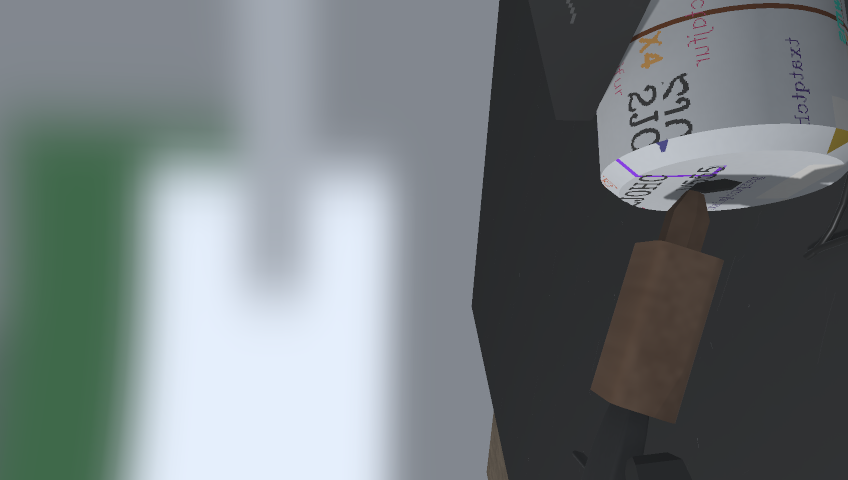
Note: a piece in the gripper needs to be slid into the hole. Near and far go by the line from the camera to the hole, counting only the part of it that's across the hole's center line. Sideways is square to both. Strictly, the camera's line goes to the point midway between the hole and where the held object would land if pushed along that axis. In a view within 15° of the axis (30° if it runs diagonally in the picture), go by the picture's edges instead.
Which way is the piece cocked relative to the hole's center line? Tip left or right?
Right

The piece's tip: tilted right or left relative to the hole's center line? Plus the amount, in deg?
Right, 20.4 deg

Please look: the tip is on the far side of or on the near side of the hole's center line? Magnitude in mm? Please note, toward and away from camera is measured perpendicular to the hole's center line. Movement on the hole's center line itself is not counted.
Near side, 1.1 mm

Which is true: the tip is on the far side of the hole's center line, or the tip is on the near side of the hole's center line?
Near side

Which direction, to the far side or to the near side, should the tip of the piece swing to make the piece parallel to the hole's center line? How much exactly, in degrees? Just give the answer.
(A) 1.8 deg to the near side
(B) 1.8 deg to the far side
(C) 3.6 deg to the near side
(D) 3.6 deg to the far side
B

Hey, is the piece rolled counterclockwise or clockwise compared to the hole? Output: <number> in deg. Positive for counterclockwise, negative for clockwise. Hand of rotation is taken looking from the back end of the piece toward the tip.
-3.2
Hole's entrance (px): x=714, y=186
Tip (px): x=695, y=192
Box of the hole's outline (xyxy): [691, 179, 738, 192]
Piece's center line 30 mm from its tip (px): x=626, y=419
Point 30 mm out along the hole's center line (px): x=738, y=429
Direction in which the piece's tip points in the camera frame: [0.30, -0.95, 0.04]

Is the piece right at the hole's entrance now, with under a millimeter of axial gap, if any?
Yes
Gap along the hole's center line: 0.9 mm
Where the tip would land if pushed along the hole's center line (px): x=694, y=186
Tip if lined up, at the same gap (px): x=715, y=192
